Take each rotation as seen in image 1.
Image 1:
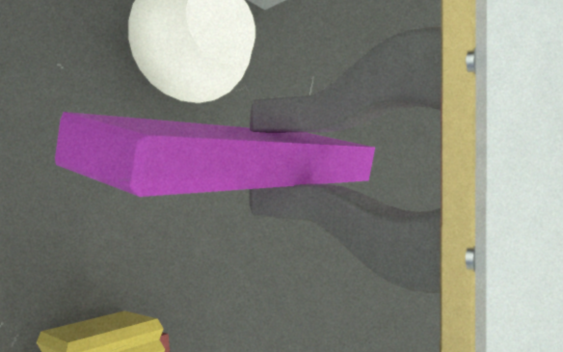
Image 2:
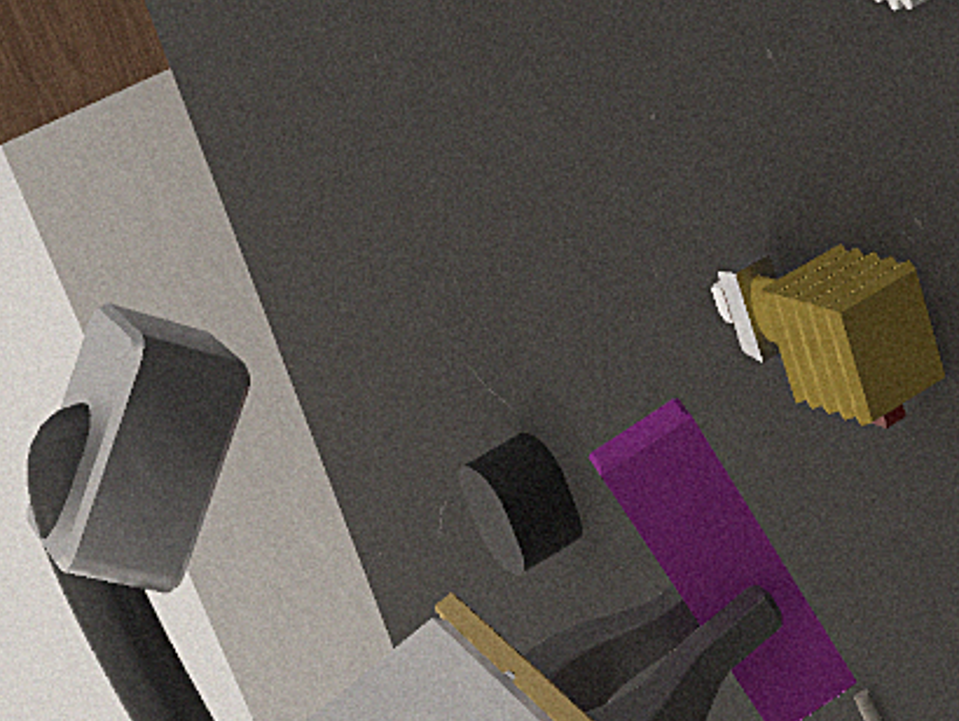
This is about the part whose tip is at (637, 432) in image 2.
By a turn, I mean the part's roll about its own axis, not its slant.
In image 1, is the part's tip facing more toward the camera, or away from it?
Toward
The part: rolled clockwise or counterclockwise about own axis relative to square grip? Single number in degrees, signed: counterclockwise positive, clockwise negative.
-11
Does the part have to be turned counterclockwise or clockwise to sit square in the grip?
Counterclockwise
